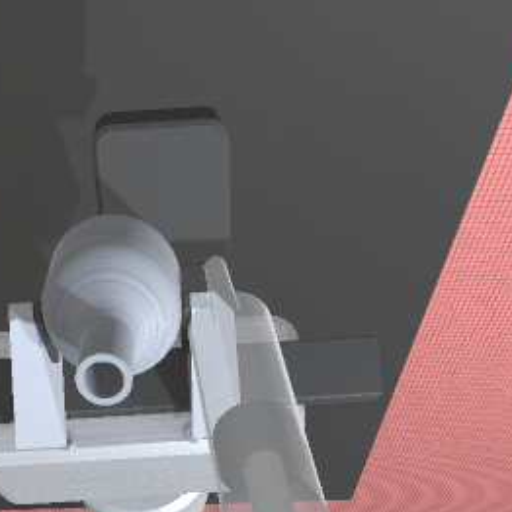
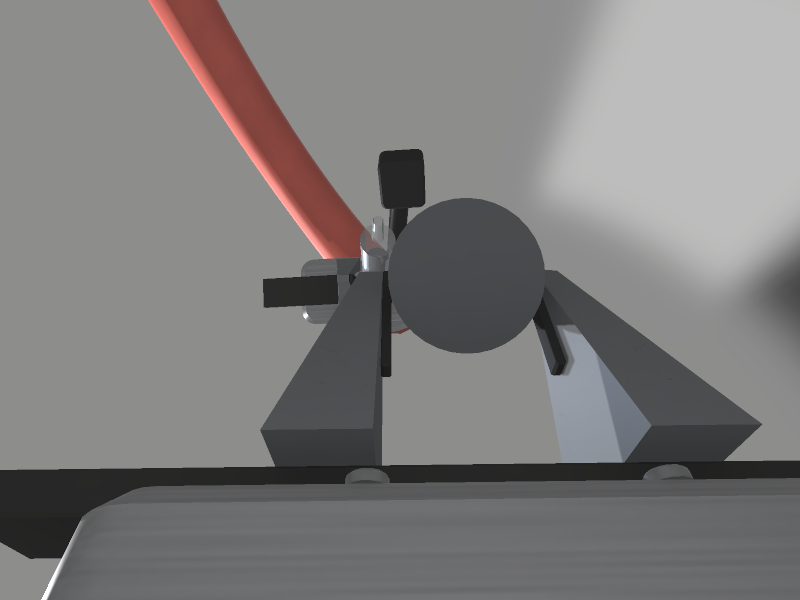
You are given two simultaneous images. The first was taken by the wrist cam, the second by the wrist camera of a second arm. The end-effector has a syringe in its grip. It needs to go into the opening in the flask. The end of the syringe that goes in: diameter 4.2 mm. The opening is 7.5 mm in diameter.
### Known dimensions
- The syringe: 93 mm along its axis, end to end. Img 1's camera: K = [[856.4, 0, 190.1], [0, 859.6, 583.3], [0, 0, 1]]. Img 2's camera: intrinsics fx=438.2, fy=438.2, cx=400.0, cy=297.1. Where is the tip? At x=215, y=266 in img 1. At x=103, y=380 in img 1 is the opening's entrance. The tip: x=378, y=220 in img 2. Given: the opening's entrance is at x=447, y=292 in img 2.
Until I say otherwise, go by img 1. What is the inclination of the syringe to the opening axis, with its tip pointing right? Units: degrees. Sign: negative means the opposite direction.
-6
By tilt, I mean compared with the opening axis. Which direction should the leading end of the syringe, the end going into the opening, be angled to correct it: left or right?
right
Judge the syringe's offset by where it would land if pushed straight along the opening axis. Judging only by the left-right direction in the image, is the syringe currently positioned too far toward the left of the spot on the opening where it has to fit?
No
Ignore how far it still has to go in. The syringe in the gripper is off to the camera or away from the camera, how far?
To the camera, 25.0 mm.
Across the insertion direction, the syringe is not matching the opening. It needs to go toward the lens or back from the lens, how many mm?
Back from the lens, 25.0 mm.
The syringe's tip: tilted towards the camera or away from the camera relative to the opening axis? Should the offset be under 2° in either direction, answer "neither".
Towards
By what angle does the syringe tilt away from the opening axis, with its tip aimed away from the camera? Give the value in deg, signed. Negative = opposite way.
-9
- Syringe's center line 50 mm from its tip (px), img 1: x=268, y=489
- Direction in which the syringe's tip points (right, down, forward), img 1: [-0.11, -0.77, 0.62]
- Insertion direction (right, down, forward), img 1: [-0.02, -0.66, 0.75]
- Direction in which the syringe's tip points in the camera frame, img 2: [0.06, -0.23, -0.97]
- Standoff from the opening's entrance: 7.8 mm
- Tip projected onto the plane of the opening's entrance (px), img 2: x=376, y=214
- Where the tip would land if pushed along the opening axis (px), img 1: x=213, y=247
